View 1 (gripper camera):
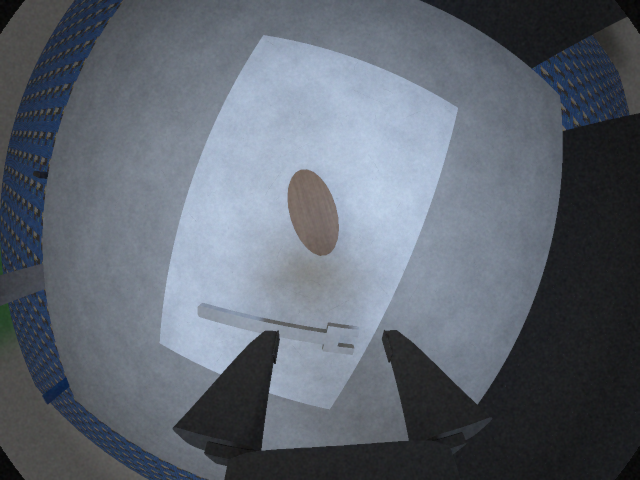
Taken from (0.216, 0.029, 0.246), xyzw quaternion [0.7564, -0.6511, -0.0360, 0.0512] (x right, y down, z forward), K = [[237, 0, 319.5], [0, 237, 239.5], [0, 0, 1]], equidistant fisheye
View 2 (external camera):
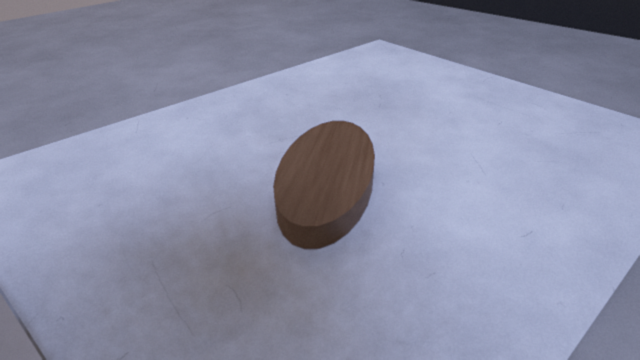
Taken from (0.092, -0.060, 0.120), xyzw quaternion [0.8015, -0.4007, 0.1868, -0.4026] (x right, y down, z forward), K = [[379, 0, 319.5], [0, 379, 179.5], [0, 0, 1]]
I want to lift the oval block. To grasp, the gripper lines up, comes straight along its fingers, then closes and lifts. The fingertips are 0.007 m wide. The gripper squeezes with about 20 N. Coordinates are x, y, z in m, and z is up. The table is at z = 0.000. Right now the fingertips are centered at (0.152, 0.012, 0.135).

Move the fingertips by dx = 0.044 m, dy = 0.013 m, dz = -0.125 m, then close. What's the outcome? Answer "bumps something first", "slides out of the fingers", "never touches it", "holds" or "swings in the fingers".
holds
